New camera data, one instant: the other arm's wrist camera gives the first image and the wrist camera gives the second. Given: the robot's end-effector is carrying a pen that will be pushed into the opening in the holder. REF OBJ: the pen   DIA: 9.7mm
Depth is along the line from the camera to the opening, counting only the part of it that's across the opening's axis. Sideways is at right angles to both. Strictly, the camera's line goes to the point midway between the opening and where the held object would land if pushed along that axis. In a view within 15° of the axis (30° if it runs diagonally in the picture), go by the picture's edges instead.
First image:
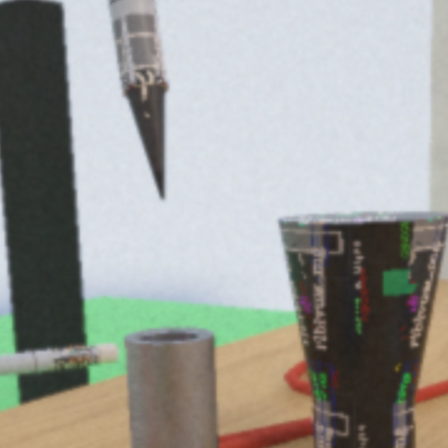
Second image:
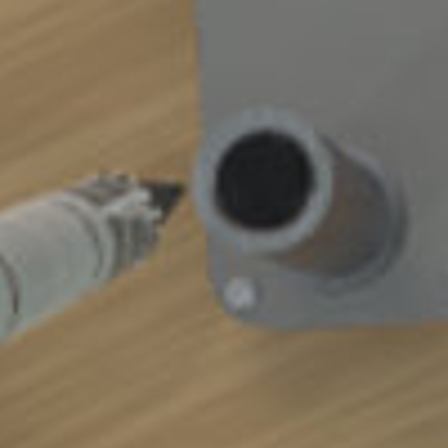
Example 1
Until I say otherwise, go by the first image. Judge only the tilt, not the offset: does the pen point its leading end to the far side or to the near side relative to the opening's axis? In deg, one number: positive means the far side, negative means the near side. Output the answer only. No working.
-14

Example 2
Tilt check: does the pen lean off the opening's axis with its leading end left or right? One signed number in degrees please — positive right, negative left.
6

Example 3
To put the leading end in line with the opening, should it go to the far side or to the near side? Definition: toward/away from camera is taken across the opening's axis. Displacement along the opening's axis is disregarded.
Near side
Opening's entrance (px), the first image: (169, 335)
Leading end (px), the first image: (163, 199)
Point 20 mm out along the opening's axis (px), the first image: (164, 237)
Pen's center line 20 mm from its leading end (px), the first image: (147, 104)
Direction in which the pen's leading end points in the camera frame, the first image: [0.16, 0.99, -0.03]
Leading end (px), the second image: (181, 188)
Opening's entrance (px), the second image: (261, 180)
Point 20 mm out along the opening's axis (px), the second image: (218, 157)
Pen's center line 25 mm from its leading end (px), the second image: (107, 224)
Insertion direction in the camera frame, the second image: [0.20, 0.02, 0.98]
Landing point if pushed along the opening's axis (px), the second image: (244, 216)
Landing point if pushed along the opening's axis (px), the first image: (169, 330)

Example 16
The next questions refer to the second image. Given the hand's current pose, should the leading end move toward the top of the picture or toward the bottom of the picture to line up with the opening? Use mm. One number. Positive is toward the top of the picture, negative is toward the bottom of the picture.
5.0

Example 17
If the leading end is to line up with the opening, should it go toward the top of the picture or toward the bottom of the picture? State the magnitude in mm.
5.0 mm up
